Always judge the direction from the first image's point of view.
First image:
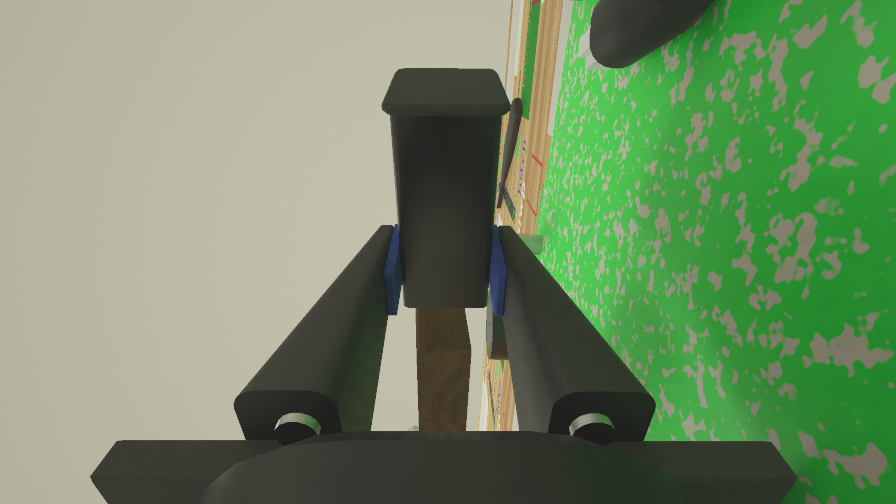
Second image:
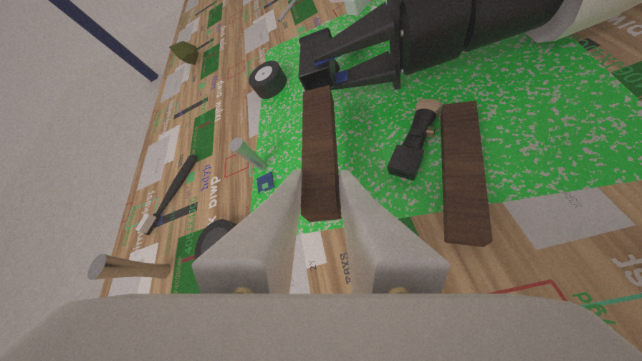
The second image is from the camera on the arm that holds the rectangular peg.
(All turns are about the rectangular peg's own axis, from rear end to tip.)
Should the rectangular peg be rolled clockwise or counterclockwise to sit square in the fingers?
counterclockwise
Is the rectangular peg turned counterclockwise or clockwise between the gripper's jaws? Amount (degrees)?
clockwise, 15°
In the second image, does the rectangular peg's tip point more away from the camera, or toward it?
away
